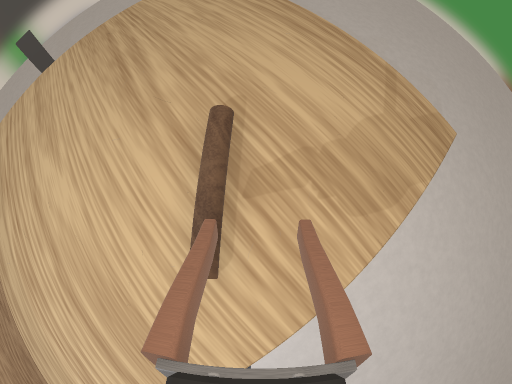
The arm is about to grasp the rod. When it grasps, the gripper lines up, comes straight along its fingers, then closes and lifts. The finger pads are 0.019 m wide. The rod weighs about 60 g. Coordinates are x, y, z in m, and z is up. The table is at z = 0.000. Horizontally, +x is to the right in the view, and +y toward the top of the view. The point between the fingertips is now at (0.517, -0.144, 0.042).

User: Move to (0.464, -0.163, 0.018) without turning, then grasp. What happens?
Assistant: It's held firmly, and lifts cleanly.

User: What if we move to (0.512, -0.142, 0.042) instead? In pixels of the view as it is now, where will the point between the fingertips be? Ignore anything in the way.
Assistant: (251, 227)

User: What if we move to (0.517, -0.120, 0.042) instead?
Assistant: (257, 200)

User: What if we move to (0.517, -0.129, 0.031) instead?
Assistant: (257, 213)

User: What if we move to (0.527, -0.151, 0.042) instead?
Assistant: (270, 238)

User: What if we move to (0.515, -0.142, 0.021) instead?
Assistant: (255, 230)

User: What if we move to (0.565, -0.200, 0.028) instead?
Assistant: (315, 295)
